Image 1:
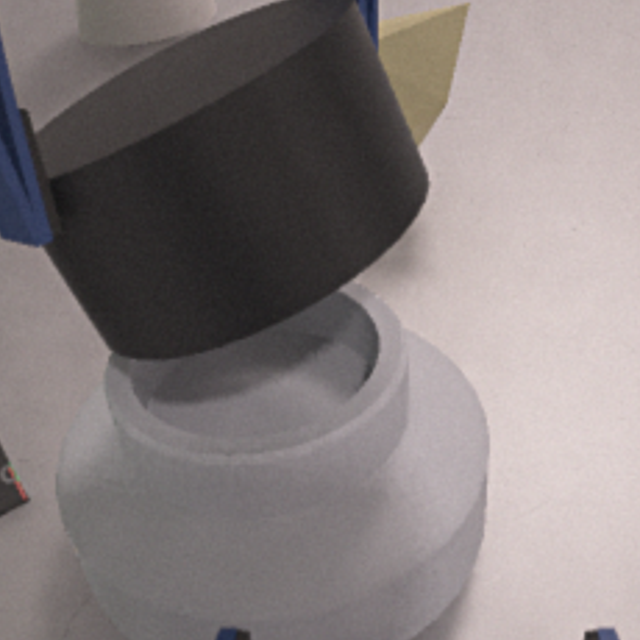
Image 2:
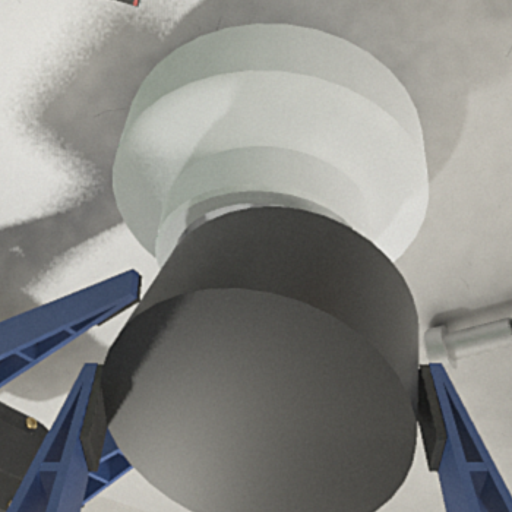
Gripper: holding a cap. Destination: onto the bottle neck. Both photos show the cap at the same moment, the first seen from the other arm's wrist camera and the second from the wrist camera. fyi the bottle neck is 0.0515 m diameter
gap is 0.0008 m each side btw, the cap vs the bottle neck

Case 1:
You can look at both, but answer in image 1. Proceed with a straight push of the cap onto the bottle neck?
No. Tilt the cap's rear end 18 degrees to the right and 9 degrees toward the viewer, pivoting on its leading end. Move the cap 3.5 mm to the left and 4.5 mm toward the viewer. Then slide it straight on.
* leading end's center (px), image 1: (259, 244)
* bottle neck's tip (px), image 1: (253, 349)
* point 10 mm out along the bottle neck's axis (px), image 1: (245, 301)
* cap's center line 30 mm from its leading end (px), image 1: (173, 81)
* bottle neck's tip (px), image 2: (263, 266)
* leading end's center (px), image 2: (283, 325)
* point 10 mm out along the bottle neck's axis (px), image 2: (260, 300)
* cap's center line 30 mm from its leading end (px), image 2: (252, 422)
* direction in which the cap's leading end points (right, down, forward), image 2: [0.21, -0.48, 0.85]
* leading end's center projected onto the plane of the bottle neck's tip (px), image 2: (286, 264)
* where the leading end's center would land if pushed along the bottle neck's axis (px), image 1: (271, 330)
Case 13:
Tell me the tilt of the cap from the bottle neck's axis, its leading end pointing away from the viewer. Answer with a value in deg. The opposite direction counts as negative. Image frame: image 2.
19
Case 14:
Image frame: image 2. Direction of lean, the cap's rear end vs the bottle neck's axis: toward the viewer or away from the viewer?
toward
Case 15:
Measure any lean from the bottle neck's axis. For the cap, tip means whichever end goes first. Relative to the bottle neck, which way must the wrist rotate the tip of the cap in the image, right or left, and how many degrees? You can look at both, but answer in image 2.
Left, 9 degrees
